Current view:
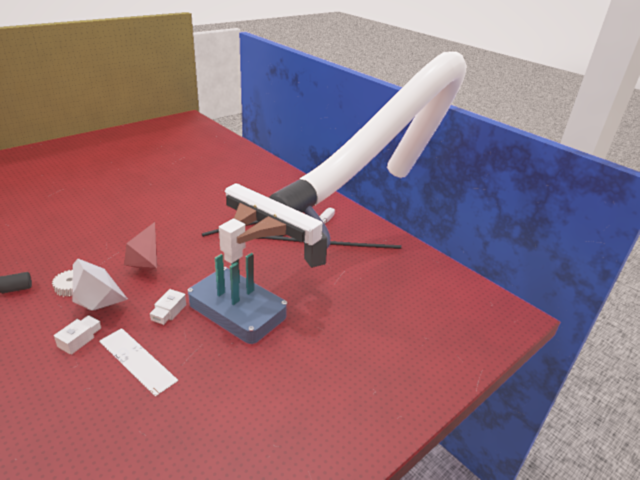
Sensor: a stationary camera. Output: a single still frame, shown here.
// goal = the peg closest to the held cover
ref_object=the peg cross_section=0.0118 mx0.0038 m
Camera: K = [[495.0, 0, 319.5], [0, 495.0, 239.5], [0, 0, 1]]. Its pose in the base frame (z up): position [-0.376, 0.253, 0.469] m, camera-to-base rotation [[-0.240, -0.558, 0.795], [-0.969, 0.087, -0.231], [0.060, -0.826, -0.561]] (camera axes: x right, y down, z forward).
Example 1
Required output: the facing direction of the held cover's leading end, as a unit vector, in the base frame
[0.00, 0.00, -1.00]

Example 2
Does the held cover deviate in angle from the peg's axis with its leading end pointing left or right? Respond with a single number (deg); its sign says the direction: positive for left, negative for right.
0

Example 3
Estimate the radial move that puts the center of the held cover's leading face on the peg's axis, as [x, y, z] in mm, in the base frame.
[0.0, 0.0, 0.0]

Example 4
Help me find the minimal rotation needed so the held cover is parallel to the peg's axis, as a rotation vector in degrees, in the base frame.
[0, 0, 0]

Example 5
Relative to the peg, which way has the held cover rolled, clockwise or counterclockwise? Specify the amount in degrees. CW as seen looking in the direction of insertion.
0°
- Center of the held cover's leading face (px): x=233, y=257
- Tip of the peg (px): x=233, y=264
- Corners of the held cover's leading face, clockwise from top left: x=224, y=259, x=235, y=252, x=242, y=256, x=231, y=263
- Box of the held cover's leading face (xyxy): [224, 252, 242, 263]
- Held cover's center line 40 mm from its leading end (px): x=232, y=231
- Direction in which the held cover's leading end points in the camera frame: [-0.06, 0.83, 0.56]
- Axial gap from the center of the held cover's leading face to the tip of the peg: 10 mm
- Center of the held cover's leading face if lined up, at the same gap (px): x=233, y=257
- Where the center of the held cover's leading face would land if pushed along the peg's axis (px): x=233, y=264
